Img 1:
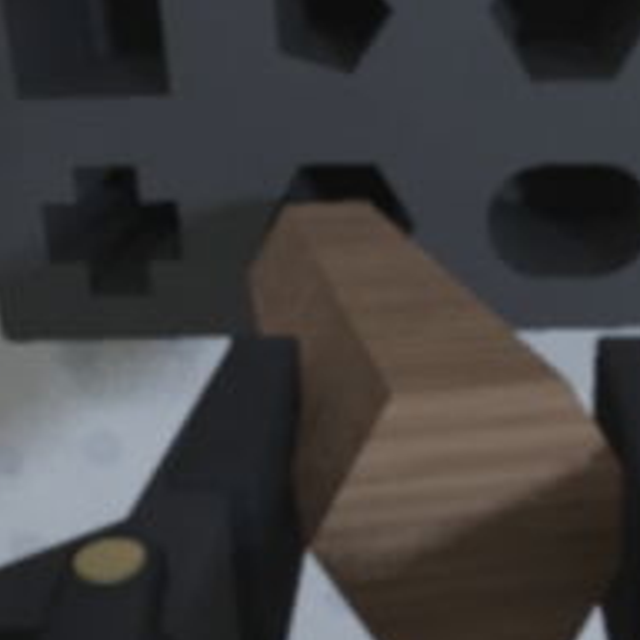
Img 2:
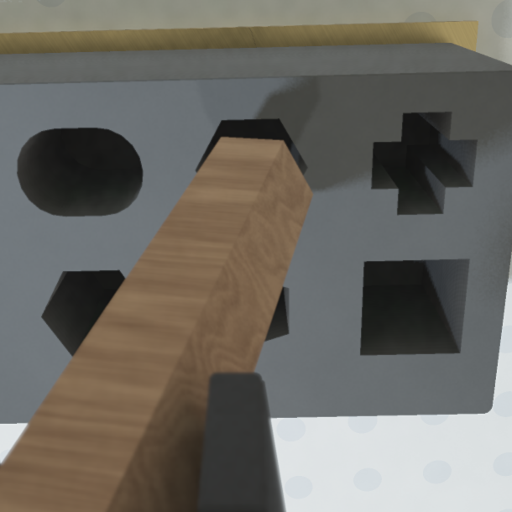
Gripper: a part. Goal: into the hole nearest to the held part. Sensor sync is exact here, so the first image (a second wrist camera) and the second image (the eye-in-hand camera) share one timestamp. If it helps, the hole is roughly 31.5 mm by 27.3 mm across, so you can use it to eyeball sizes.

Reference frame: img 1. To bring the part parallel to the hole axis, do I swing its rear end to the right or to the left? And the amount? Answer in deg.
9 deg left
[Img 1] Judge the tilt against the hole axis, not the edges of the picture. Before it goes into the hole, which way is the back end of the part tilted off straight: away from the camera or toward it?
The back end is tilted 12° toward the camera.
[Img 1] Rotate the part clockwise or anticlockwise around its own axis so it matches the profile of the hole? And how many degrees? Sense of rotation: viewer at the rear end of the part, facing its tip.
1 deg anticlockwise
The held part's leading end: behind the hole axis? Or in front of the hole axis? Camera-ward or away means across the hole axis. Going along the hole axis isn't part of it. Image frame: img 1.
behind
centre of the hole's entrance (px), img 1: [341, 227]
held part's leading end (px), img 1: [329, 272]
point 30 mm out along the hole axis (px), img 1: [327, 275]
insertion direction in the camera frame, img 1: [0.00, -0.38, 0.93]
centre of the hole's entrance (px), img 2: [251, 169]
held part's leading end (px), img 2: [252, 189]
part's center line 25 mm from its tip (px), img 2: [230, 234]
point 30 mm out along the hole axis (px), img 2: [252, 197]
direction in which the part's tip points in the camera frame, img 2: [0.21, -0.54, 0.82]
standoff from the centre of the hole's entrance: 25.8 mm
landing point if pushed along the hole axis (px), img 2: [251, 165]
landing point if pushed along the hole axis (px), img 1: [340, 231]
